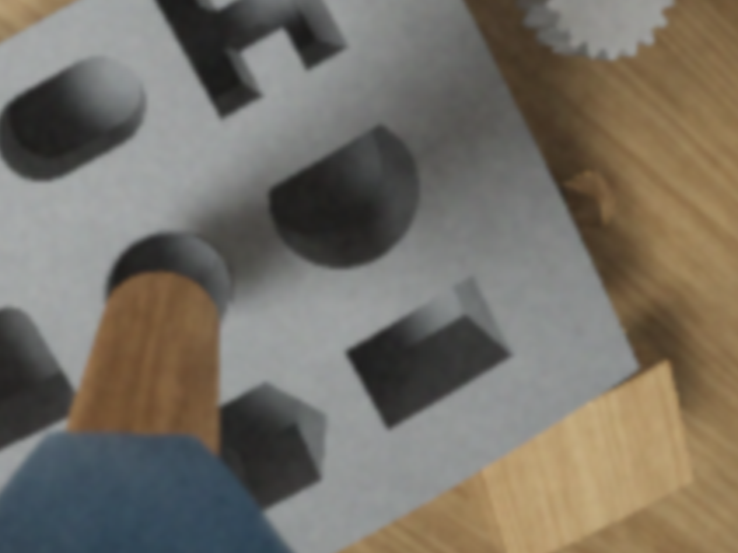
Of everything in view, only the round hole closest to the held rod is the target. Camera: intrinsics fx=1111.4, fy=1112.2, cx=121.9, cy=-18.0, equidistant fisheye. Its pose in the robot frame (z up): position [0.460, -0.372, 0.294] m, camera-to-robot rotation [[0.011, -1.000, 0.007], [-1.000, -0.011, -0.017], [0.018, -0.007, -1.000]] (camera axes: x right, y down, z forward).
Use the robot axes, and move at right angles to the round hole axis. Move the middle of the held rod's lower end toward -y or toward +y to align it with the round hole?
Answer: -y

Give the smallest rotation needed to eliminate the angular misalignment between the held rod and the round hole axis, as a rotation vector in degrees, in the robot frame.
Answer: [6, 3, 0]

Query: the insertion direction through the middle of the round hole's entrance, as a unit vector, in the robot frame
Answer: [0.00, 0.00, -1.00]

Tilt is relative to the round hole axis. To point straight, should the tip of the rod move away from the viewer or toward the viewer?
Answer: away

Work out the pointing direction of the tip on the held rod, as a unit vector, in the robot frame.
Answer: [0.05, -0.10, -0.99]

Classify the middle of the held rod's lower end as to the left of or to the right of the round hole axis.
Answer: Left

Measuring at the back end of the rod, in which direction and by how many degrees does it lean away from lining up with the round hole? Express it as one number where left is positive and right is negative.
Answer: +6°

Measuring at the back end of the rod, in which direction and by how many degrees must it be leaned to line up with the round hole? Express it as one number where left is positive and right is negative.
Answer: -6°

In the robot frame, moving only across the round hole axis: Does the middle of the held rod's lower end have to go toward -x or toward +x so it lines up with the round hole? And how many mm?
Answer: 0 mm

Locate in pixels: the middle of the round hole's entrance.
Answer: (169, 292)

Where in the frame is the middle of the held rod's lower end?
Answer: (160, 328)

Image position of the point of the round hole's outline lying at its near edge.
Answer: (157, 234)

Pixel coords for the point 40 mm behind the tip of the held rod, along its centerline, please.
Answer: (147, 407)

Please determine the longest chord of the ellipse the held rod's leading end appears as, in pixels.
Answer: 120 px

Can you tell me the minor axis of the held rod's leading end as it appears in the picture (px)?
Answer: 110 px

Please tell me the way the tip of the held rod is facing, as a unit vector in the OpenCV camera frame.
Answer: [0.09, -0.04, 1.00]

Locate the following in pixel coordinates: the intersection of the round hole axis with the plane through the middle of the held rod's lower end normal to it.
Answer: (177, 329)

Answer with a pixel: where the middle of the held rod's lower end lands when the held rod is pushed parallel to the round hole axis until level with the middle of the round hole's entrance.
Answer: (153, 291)

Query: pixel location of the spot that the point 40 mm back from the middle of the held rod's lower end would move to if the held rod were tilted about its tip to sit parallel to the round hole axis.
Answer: (171, 396)
